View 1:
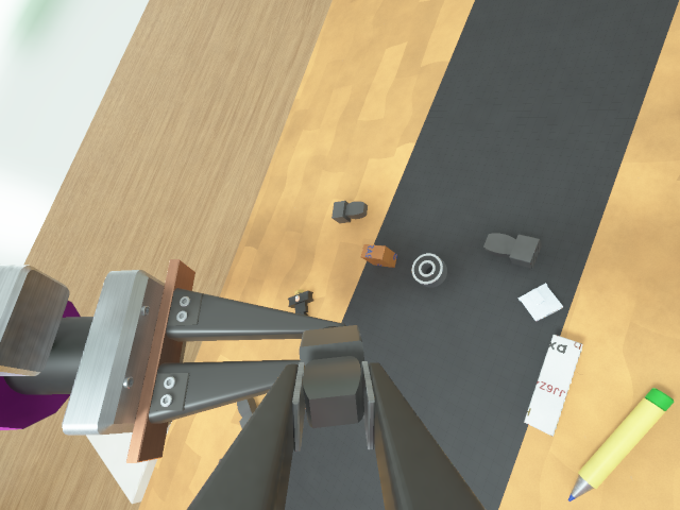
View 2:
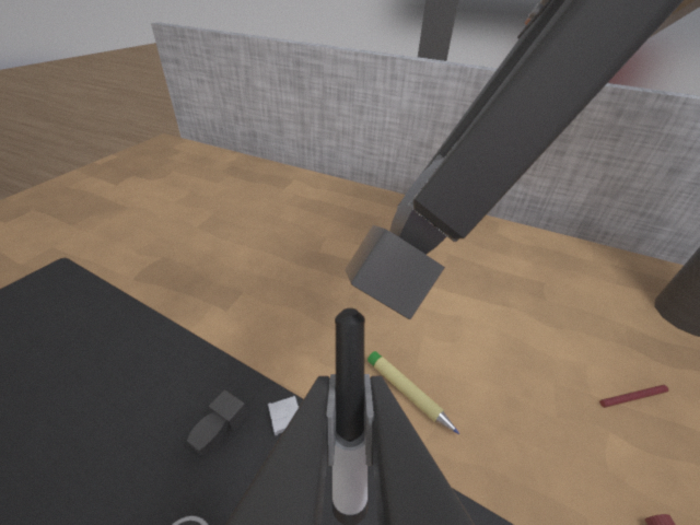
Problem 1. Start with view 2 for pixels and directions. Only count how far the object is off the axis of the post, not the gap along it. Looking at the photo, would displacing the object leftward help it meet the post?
Yes
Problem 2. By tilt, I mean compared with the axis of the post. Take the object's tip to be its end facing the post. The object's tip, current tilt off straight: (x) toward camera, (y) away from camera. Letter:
x
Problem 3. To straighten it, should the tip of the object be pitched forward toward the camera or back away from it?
The tip should be pitched back away from the camera.
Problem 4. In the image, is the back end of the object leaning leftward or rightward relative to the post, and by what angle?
Rightward, 32°
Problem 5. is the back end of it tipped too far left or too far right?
right
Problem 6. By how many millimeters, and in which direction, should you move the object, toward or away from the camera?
1.2 mm toward the camera
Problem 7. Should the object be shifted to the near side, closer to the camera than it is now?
Yes
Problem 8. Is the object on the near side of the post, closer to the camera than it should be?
No
